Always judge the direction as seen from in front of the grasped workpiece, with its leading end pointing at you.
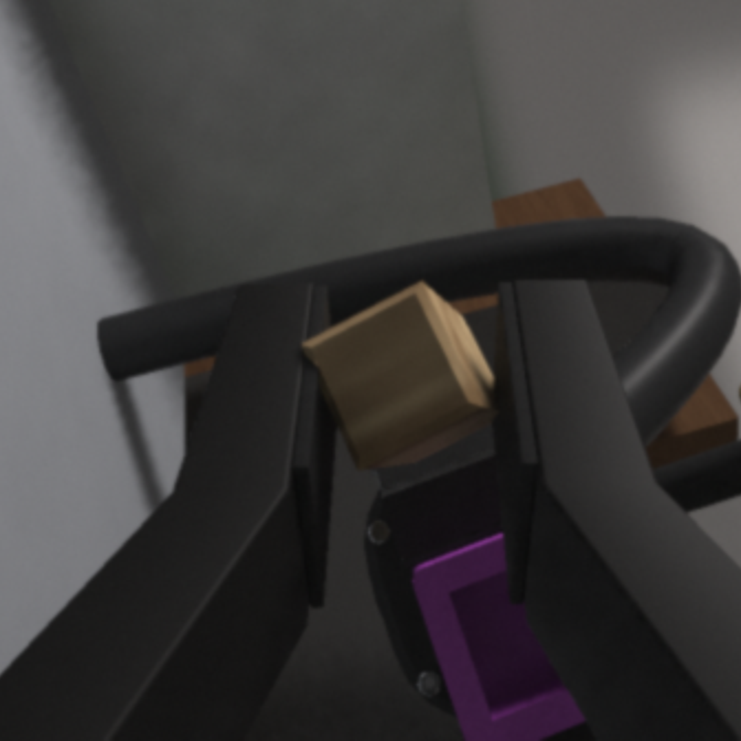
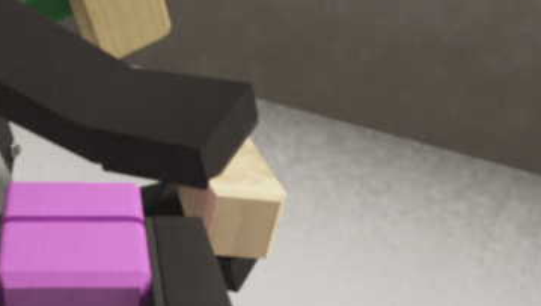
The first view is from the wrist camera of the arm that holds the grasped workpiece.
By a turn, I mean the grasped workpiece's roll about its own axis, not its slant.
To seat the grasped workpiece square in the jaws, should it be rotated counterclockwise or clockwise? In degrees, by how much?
25° counterclockwise

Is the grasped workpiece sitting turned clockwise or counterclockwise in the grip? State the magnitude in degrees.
25° clockwise
